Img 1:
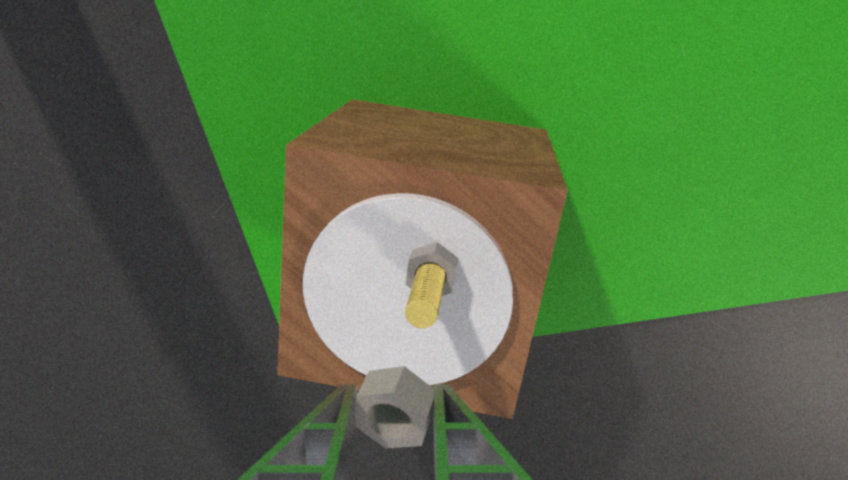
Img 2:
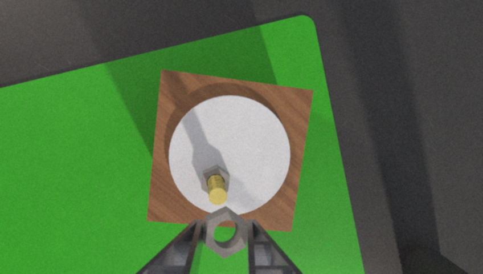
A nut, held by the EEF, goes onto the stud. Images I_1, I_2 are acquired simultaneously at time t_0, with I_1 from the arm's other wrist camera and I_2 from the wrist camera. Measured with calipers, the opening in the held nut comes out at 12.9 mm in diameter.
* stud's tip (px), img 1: (421, 314)
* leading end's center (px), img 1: (400, 393)
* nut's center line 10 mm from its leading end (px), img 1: (389, 420)
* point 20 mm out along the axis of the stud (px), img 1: (413, 346)
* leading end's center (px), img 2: (222, 228)
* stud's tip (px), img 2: (217, 196)
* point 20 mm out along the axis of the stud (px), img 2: (219, 208)
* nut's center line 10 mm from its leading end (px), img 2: (227, 234)
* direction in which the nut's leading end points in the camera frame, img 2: [-0.26, 0.00, 0.97]
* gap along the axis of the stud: 45 mm
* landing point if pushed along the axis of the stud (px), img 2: (218, 198)
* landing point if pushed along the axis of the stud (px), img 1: (420, 312)
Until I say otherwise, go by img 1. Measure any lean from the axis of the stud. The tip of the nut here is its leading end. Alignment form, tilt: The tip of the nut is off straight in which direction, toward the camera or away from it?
The tip is off straight by 10° toward the camera.
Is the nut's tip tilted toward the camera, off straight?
Yes.
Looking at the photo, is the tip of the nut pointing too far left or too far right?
It's pointing too far right.
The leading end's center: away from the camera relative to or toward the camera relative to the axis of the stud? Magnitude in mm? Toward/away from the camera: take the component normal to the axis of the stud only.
toward, 1 mm
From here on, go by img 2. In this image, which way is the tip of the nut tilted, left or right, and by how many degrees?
Left, 9 degrees
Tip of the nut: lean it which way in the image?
Right
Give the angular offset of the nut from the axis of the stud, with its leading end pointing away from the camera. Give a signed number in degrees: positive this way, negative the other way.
7
